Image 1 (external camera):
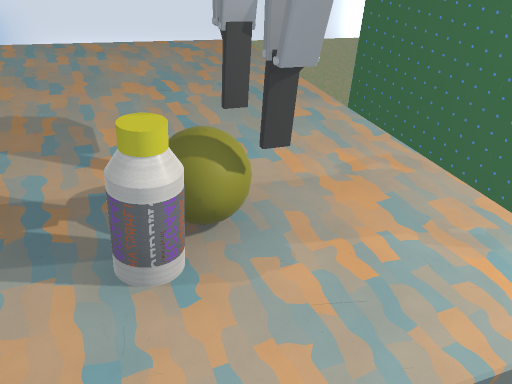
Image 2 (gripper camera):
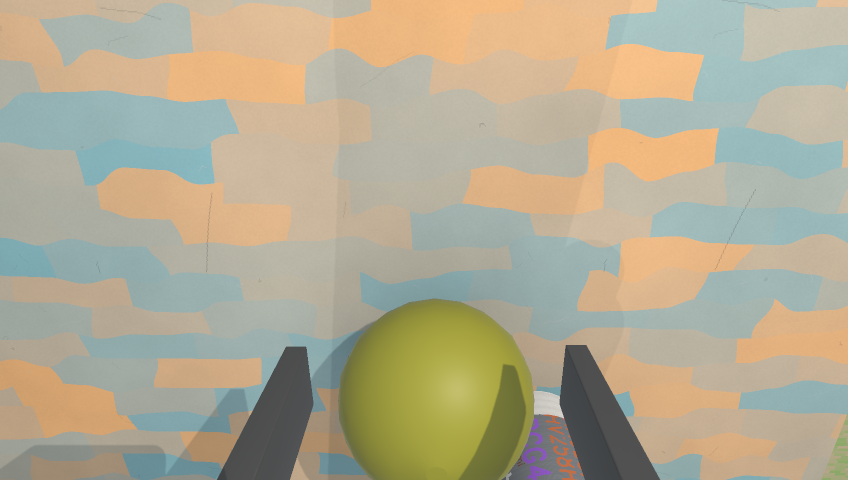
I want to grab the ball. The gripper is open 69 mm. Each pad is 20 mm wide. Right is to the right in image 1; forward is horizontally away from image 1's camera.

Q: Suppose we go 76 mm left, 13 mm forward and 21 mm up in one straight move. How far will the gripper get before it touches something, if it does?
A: All the way
